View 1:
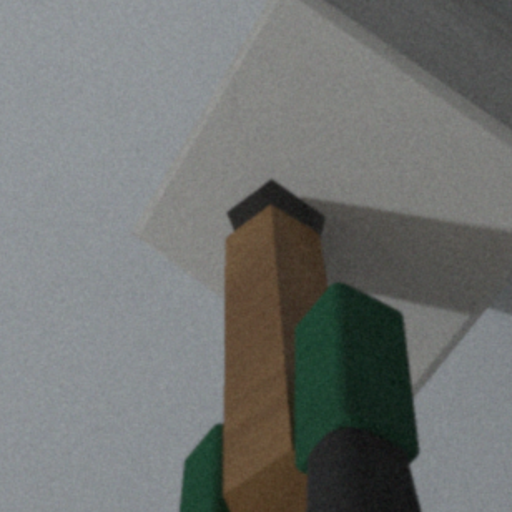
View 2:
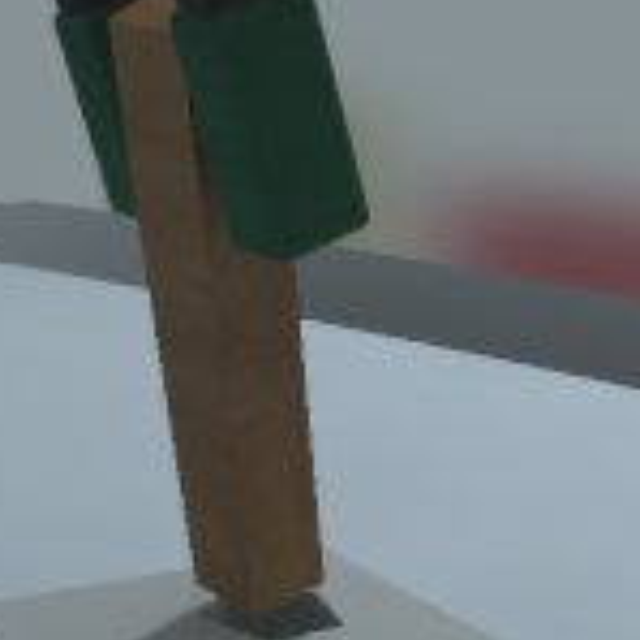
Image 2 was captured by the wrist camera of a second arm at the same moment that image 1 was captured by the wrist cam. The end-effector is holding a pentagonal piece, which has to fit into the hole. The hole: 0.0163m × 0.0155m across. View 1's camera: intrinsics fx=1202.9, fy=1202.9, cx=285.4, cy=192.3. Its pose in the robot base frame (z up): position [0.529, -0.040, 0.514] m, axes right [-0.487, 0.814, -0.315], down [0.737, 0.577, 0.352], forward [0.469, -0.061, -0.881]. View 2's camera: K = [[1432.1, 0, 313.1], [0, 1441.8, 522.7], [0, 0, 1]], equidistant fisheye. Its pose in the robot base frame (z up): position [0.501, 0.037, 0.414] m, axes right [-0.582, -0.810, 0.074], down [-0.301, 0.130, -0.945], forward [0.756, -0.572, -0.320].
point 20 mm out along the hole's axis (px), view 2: (283, 438)
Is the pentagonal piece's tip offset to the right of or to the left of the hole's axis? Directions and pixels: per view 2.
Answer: left
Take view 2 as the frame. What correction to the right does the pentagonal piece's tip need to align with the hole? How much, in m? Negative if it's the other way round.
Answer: 0.0014
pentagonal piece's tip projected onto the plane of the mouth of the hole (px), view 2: (259, 612)
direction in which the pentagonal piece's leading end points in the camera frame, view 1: [-0.04, -0.38, 0.93]
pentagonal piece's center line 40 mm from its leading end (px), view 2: (220, 242)
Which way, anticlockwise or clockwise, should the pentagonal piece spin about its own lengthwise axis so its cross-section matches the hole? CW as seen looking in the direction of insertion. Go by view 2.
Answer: anticlockwise
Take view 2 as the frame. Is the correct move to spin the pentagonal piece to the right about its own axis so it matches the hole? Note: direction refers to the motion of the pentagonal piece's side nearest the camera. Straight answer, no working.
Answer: yes
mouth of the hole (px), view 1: (276, 230)
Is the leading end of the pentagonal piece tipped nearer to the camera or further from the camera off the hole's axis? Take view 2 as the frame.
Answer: further
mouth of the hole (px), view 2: (271, 611)
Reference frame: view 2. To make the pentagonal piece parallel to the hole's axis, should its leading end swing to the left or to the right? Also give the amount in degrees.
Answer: left, 8.5 degrees
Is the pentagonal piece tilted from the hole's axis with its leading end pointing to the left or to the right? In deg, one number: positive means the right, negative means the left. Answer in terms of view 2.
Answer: 8.5
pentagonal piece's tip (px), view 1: (272, 250)
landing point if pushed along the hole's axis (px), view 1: (283, 237)
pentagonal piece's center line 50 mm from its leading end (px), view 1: (287, 436)
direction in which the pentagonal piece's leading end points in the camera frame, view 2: [0.08, 0.79, 0.61]
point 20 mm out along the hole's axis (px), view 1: (230, 284)
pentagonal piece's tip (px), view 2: (262, 570)
